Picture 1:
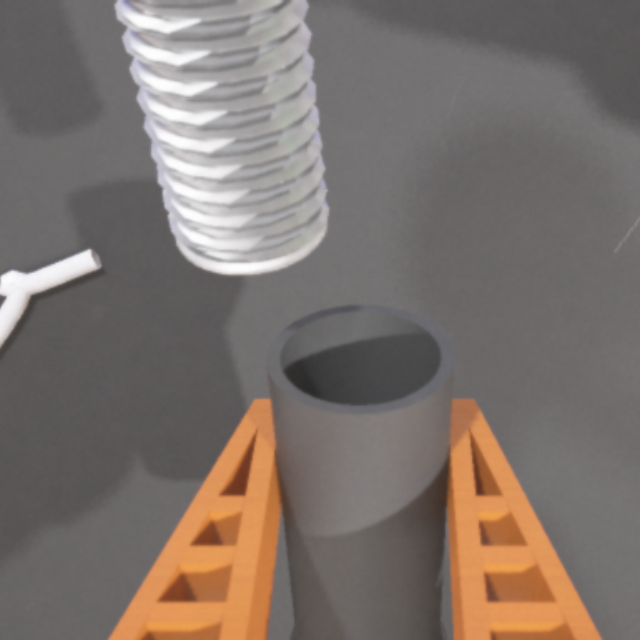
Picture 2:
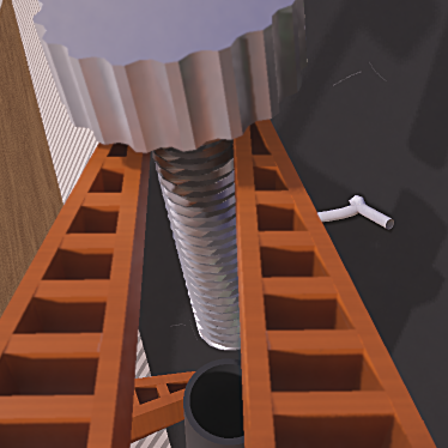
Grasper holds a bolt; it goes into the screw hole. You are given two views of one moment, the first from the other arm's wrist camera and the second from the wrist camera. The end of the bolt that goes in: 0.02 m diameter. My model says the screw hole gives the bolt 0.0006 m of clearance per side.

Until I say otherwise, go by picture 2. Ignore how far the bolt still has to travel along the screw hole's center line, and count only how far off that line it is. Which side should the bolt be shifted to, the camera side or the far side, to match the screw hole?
The camera side, 15.2 mm.
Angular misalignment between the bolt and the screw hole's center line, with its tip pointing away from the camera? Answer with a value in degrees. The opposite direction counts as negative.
1
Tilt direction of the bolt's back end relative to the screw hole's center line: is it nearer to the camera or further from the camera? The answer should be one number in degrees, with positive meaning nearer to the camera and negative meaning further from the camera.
1
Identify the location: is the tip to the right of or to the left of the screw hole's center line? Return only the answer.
right
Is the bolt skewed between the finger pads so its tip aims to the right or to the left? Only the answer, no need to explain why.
right
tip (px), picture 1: [252, 231]
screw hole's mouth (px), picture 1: [360, 355]
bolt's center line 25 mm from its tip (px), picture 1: [217, 34]
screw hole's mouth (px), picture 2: [228, 399]
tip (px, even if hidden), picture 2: [232, 320]
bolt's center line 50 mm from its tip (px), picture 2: [207, 193]
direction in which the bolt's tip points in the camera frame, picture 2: [0.13, 0.76, 0.64]
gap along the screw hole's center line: 14.4 mm
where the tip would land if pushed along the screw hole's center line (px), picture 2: [231, 349]
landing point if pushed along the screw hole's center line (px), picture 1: [263, 326]
